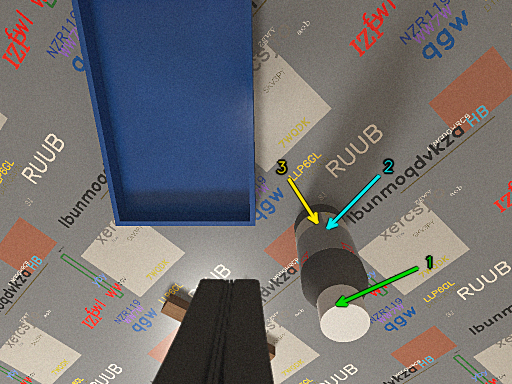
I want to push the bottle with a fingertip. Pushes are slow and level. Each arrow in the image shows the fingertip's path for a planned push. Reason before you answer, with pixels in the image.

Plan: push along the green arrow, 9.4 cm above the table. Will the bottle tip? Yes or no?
Center of mass: (328, 259)
Path: (416, 268) to (337, 304)
The push is 9.4 cm up, and the edge of the base is 2.2 cm past the center of mass.
Tipping takes table friction over about 0.2, and most tables have more.
Answer: Yes
